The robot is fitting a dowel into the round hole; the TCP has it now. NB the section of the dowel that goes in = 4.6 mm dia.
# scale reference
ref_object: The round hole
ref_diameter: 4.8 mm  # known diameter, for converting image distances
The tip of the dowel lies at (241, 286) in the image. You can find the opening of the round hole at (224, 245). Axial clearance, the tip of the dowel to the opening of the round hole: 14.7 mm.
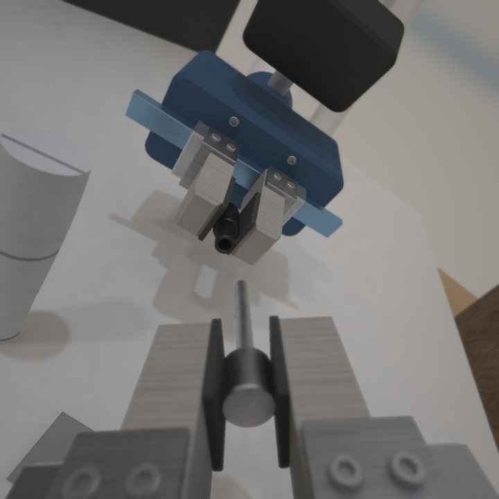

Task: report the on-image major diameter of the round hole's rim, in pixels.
13
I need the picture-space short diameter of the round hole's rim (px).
11
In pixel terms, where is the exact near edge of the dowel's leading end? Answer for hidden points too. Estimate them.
(241, 280)
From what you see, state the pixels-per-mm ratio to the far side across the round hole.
2.4
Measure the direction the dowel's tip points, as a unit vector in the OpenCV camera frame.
[-0.06, -0.35, 0.93]
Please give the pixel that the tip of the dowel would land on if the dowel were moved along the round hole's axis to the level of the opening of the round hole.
(240, 264)
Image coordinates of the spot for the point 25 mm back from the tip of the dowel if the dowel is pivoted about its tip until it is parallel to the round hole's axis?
(242, 337)
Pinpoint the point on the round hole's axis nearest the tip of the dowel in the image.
(223, 265)
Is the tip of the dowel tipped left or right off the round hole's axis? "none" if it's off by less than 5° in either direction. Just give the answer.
none
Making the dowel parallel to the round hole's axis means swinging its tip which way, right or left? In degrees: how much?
1° right
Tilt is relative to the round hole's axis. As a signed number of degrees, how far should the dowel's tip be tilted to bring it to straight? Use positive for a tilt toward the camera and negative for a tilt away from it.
+7°
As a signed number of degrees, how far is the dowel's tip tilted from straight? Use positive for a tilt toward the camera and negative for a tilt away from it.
-7°
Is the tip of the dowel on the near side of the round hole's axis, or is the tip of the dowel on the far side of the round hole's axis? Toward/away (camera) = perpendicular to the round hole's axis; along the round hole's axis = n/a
far side
